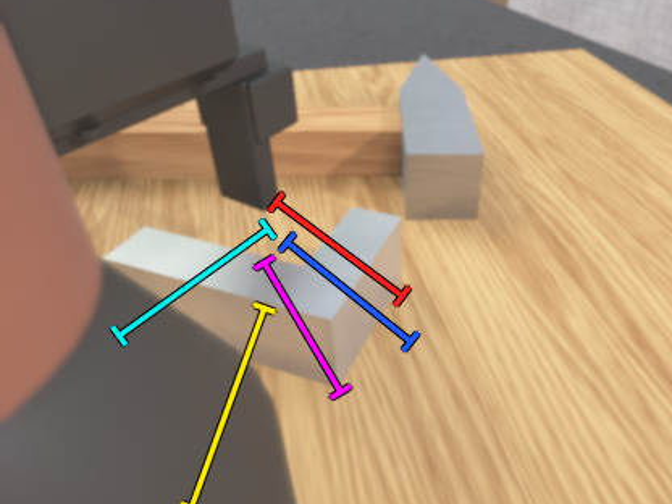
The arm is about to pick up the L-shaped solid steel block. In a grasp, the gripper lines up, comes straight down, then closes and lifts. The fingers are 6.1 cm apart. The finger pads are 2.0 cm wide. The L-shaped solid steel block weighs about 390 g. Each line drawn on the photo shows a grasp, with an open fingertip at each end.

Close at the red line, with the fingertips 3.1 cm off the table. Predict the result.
The fingers miss it, and close on air.
